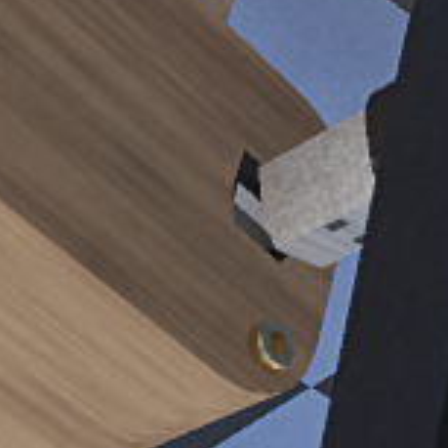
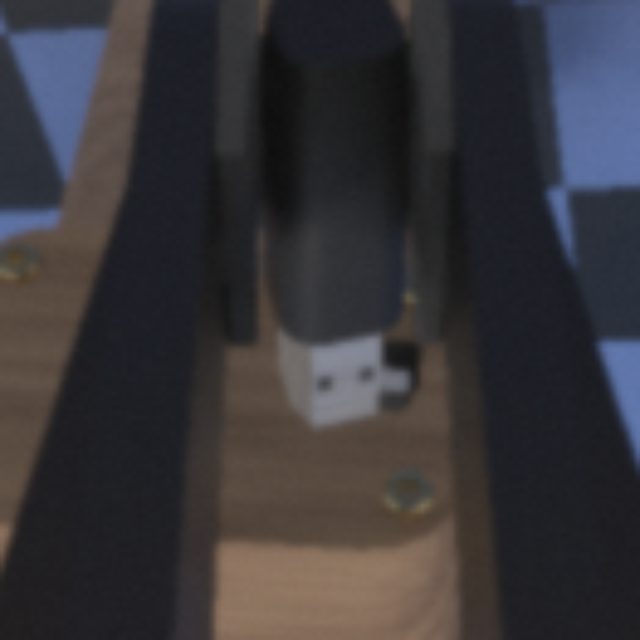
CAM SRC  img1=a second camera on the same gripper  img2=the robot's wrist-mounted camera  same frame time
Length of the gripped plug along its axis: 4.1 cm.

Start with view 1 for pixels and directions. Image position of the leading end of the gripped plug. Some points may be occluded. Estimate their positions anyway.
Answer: [292, 221]
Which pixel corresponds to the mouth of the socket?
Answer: [267, 210]
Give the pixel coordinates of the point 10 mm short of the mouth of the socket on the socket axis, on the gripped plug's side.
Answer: [353, 169]
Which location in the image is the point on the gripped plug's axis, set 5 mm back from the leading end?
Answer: [339, 196]
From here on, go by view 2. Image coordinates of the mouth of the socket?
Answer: [373, 373]
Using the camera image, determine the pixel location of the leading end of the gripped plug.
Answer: [334, 389]
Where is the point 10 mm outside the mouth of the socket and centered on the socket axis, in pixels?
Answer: [374, 307]
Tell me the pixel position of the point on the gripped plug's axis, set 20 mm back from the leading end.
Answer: [334, 228]
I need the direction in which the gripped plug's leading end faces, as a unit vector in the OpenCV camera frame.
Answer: [-0.02, 0.78, 0.63]
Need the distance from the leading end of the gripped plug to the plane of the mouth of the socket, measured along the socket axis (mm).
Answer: 8 mm
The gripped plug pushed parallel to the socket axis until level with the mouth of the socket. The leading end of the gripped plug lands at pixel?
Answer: [334, 439]
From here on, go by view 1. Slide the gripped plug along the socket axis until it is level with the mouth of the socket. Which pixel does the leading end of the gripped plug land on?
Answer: [225, 252]
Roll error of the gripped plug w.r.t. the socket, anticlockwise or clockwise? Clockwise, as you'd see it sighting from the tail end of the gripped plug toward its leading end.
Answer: anticlockwise
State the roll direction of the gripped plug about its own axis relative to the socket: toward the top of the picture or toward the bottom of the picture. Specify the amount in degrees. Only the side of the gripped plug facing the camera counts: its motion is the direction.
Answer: down, 20 deg
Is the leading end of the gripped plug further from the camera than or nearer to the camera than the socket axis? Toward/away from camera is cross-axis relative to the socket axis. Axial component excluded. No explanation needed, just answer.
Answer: nearer
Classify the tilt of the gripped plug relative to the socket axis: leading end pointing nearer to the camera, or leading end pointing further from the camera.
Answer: nearer
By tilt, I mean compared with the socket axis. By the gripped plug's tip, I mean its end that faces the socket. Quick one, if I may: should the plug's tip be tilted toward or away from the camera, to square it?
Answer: Away
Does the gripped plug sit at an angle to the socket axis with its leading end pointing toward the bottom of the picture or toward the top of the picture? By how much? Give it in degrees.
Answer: down, 2 deg
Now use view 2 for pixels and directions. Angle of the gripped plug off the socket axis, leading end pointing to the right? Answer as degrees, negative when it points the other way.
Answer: 0
